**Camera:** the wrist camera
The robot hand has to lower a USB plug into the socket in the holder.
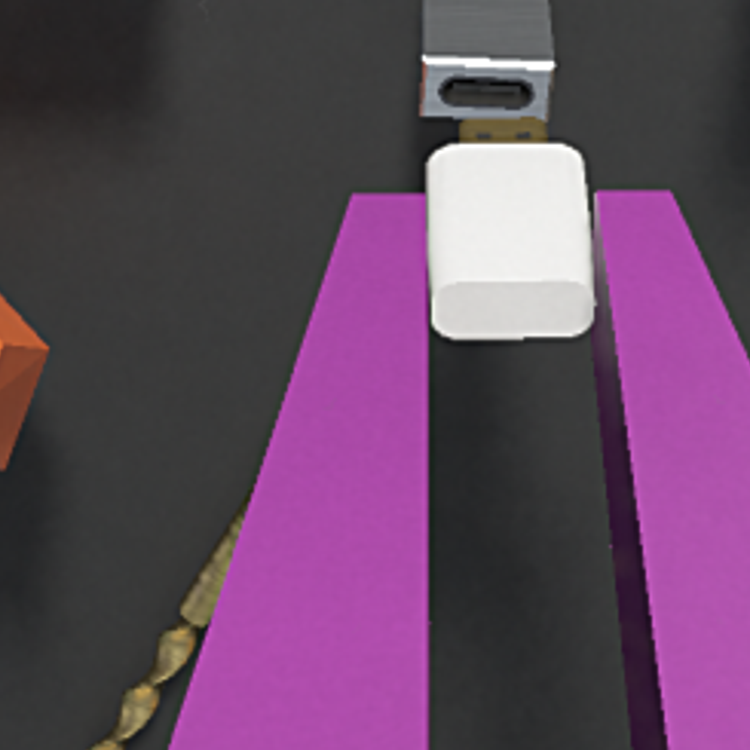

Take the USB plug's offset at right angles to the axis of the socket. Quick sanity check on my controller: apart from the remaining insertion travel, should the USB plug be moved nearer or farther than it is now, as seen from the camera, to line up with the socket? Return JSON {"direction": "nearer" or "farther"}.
{"direction": "farther"}
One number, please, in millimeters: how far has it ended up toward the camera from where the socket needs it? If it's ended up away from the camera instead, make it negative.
+1 mm
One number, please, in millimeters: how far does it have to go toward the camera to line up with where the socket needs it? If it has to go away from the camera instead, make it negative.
-1 mm
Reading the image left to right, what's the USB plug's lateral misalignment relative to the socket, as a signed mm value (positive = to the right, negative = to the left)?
+1 mm
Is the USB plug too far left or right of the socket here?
right
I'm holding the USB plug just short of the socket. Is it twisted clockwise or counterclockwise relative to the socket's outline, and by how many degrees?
Counterclockwise, 4 degrees.
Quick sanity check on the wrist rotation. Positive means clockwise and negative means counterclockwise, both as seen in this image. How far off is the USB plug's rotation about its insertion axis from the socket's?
-4°
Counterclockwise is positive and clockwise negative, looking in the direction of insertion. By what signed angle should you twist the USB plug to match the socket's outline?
-4°
